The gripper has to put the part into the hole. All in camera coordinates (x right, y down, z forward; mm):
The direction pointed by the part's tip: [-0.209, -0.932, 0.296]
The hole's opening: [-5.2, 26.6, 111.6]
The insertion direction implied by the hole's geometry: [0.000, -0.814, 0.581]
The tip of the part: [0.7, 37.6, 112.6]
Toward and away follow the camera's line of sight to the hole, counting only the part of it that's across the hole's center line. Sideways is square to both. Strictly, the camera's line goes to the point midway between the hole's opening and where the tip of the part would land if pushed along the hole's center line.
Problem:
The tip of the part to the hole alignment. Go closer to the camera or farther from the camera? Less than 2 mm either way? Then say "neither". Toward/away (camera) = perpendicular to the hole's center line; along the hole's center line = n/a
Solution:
Closer
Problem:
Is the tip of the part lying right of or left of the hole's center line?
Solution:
Right
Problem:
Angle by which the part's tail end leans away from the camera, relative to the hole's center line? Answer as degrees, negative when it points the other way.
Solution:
18
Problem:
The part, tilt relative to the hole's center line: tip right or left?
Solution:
Left
